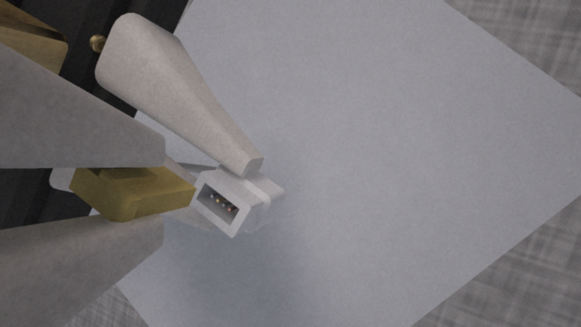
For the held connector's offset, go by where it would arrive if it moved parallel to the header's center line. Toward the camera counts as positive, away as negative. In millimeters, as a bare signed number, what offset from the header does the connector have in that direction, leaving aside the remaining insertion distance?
-3
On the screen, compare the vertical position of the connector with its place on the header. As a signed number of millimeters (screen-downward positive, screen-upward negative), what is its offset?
-7 mm
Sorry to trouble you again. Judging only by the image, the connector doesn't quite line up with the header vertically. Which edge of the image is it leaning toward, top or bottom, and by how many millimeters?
Top, 7 mm
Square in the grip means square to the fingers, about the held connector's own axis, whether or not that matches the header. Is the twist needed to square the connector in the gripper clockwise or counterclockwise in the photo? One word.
counterclockwise
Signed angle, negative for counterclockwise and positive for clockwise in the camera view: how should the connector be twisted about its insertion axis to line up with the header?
4°
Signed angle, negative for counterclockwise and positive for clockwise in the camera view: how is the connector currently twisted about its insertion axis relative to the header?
-4°
